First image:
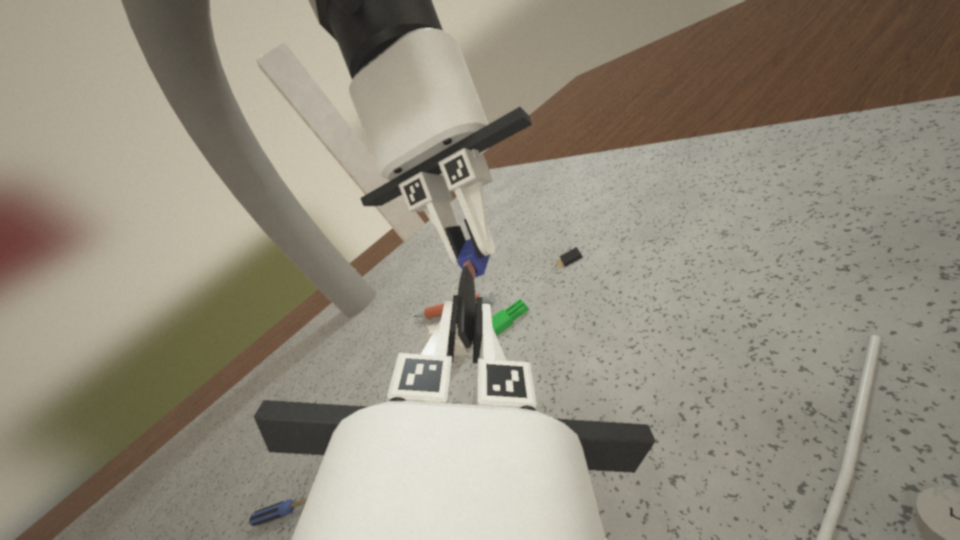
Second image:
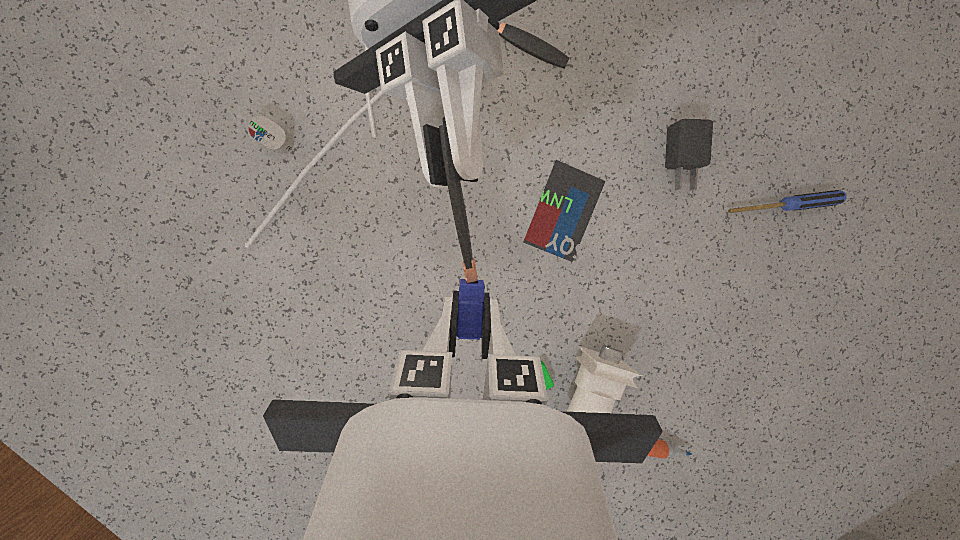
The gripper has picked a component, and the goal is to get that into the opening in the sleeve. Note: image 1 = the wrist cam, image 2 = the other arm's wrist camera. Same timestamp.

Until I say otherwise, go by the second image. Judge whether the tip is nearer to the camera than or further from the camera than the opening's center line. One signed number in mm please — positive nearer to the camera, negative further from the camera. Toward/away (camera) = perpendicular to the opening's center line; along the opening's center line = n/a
+1.4
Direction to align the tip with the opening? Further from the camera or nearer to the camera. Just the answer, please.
further
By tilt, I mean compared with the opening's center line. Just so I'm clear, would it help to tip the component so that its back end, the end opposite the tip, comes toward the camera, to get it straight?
No
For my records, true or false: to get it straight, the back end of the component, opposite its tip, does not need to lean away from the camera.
False
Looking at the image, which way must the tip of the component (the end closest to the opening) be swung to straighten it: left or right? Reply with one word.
left
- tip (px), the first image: (468, 266)
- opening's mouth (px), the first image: (470, 267)
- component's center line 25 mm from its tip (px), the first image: (467, 289)
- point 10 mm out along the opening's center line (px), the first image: (466, 278)
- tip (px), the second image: (472, 280)
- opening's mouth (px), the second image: (472, 281)
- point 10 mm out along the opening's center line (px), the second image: (473, 259)
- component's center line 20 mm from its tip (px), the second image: (463, 234)
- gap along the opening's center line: 0.8 mm
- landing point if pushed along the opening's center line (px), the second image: (472, 282)
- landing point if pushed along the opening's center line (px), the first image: (469, 266)
